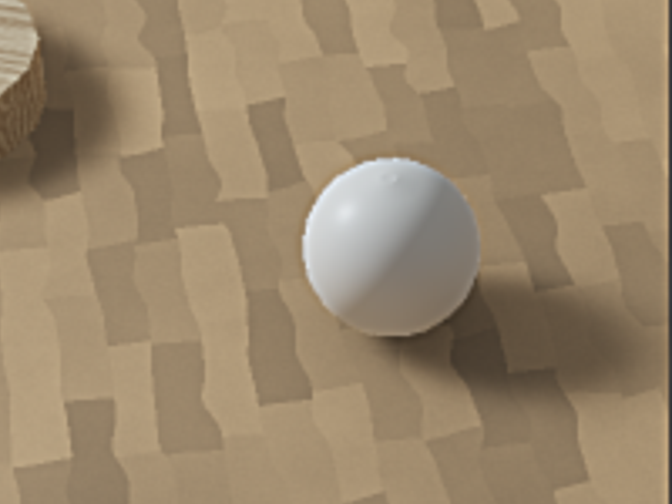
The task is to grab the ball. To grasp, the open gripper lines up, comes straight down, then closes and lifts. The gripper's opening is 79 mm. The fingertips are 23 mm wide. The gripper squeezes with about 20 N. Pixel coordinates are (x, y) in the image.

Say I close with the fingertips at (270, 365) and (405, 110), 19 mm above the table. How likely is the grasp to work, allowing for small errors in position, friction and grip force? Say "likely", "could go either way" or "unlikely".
likely
